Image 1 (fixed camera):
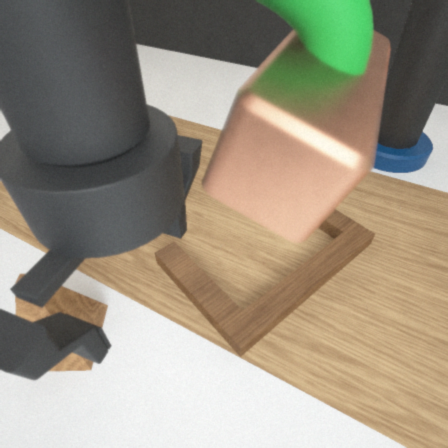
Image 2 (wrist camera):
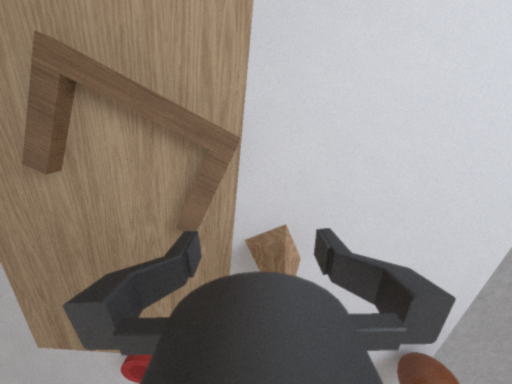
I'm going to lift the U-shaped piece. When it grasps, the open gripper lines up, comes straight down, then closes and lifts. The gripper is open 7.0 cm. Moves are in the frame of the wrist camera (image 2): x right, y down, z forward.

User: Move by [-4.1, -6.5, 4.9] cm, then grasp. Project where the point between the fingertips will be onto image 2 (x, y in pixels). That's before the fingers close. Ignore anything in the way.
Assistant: [209, 152]

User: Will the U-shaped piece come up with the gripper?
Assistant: Yes

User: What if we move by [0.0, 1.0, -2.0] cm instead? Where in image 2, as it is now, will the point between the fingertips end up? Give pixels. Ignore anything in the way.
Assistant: [257, 274]

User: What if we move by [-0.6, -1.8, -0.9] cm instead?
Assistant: [246, 215]

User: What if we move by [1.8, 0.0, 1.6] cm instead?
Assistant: [282, 236]
